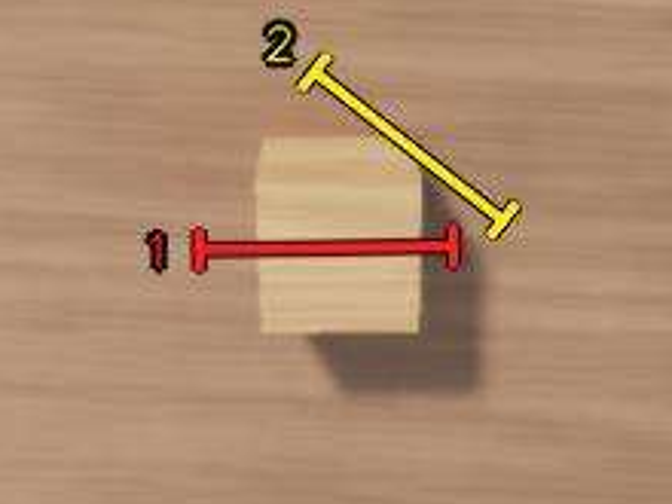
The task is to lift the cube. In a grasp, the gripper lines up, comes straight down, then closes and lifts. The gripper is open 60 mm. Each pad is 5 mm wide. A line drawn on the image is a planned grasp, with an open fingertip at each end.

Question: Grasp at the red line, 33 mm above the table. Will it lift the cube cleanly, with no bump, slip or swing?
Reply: Yes.
